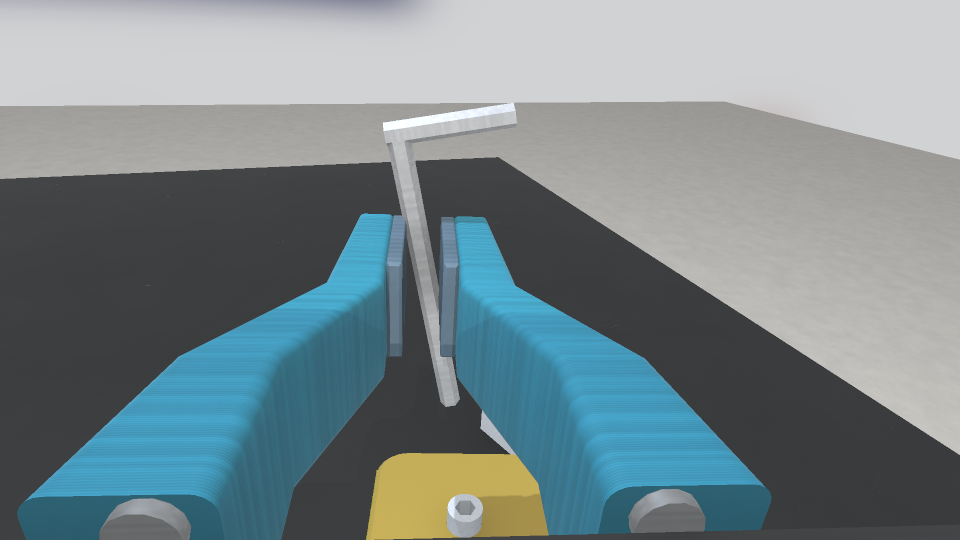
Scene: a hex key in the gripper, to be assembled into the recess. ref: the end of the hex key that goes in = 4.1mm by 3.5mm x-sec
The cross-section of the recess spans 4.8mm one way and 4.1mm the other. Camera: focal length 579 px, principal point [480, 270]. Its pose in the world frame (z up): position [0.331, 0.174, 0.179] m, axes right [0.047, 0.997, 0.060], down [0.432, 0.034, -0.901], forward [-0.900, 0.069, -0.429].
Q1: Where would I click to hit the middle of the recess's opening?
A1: [465, 507]
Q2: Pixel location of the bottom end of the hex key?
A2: [450, 401]
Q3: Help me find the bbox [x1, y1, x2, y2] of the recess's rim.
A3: [455, 500, 475, 514]
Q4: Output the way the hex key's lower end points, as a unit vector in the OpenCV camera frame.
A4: [0.13, 0.89, 0.44]
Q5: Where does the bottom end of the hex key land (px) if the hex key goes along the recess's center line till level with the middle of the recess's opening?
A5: [445, 499]
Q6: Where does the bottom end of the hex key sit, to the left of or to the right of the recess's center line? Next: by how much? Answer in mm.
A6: Left, 5 mm
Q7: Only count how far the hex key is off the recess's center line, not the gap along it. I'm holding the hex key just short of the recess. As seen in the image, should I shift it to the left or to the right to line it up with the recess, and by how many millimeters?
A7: To the right, 5 mm
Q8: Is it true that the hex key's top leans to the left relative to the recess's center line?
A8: Yes
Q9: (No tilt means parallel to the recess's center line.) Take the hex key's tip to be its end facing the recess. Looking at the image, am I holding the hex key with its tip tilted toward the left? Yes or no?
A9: No
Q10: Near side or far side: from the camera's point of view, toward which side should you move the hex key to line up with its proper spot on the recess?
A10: Near side
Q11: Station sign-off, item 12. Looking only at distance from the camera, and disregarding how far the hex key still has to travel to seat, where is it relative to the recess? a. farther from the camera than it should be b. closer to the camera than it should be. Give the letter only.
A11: a
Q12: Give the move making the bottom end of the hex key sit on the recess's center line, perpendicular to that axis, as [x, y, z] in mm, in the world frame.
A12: [2.4, 4.5, 0.0]
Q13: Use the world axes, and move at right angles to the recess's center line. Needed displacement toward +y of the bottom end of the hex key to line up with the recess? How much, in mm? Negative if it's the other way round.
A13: 4
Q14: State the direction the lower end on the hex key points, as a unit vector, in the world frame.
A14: [0.00, 0.19, -0.98]
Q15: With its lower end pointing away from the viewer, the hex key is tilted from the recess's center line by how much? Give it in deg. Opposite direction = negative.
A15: 1
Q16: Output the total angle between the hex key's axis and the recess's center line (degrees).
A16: 11°
